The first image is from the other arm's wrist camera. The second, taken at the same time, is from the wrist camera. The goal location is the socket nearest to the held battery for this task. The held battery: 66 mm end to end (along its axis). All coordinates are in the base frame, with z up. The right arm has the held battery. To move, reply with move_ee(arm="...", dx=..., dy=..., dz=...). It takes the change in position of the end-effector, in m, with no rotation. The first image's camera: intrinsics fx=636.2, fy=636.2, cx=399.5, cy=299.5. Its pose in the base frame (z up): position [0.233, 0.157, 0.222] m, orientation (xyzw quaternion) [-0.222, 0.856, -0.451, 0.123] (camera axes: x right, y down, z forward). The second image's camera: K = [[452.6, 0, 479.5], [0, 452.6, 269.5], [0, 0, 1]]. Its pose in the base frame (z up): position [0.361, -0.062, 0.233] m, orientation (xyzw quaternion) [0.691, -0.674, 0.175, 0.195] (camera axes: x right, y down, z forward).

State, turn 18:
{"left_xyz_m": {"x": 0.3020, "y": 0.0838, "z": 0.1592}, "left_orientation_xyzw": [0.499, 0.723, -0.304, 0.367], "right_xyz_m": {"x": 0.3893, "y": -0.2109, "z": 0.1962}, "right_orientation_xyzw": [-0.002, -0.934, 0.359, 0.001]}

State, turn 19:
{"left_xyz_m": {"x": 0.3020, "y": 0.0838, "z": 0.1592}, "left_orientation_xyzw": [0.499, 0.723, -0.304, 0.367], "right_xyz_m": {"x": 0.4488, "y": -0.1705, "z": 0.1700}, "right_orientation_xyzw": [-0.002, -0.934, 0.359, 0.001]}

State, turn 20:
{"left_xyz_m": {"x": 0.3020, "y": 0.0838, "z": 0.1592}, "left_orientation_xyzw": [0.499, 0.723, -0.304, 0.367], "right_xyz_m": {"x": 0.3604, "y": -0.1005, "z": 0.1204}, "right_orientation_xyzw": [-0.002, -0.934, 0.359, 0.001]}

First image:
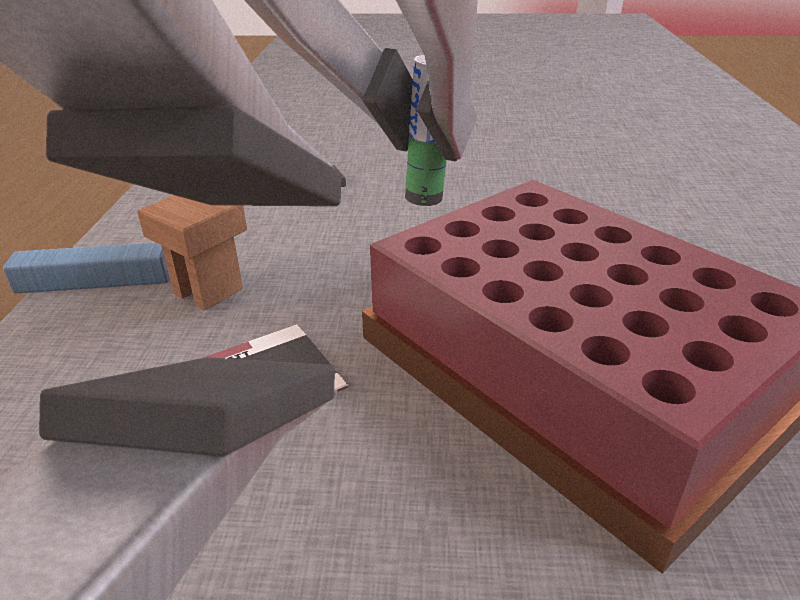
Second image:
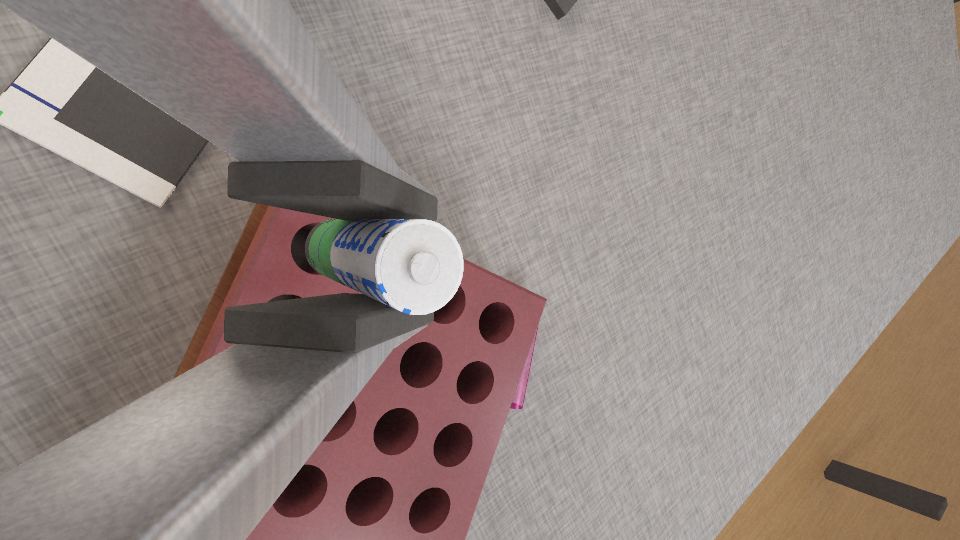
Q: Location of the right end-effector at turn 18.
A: {"x": 0.3893, "y": -0.2109, "z": 0.1962}

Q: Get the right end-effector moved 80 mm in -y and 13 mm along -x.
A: move_ee(arm="right", dx=-0.0130, dy=-0.0800, dz=0.0000)

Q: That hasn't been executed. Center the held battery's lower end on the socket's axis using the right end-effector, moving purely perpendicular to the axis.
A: move_ee(arm="right", dx=0.0000, dy=0.0001, dz=0.0000)
